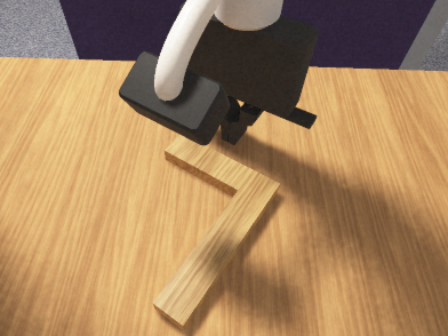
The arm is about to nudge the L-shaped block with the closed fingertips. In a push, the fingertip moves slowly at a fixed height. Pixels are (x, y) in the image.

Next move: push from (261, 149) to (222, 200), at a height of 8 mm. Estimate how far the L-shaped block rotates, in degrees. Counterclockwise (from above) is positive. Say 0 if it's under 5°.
0
